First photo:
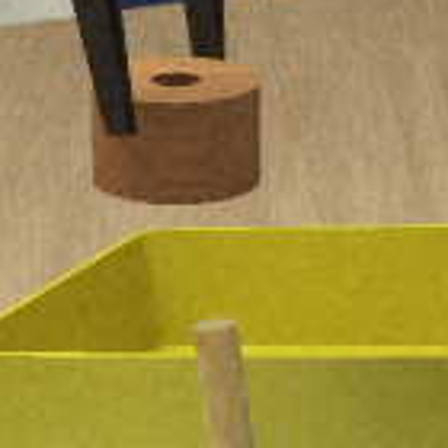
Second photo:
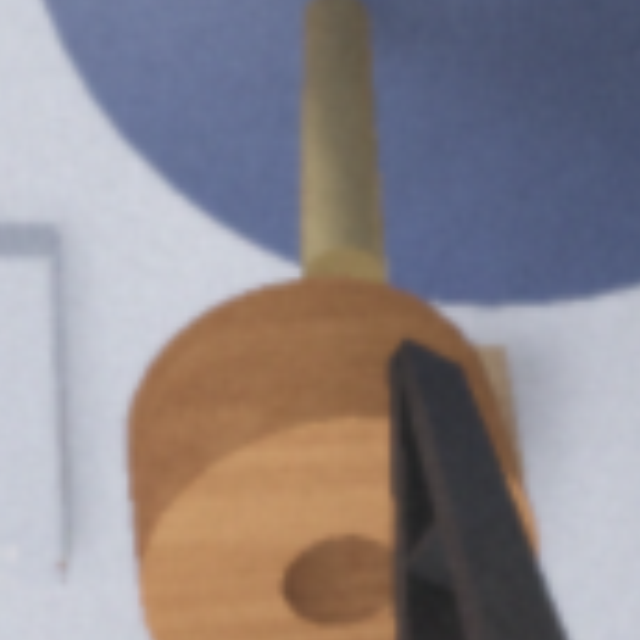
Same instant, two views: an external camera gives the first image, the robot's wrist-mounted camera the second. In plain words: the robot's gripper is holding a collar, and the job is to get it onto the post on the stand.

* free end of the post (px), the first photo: [214, 324]
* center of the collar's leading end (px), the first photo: [176, 180]
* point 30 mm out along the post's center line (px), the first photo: [192, 167]
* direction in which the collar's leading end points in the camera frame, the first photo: [-0.01, 0.93, 0.36]
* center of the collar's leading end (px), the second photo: [309, 430]
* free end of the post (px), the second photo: [343, 286]
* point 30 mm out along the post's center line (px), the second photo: [348, 460]
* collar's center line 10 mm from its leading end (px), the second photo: [326, 506]
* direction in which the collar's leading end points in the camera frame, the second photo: [-0.13, -0.66, 0.74]
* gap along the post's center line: 28 mm
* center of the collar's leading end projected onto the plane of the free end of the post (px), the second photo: [310, 271]
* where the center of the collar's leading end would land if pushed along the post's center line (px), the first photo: [197, 324]
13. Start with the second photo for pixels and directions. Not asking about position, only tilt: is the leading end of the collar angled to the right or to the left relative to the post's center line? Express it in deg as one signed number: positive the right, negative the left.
-7
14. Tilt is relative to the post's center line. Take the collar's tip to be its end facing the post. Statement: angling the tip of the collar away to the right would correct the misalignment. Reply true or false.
true
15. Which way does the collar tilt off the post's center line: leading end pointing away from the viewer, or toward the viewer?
toward
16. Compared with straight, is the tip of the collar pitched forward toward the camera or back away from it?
The tip is pitched forward toward the camera.
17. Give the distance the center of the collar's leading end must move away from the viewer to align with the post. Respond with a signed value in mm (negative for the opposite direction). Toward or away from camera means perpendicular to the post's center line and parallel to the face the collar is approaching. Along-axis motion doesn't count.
+2
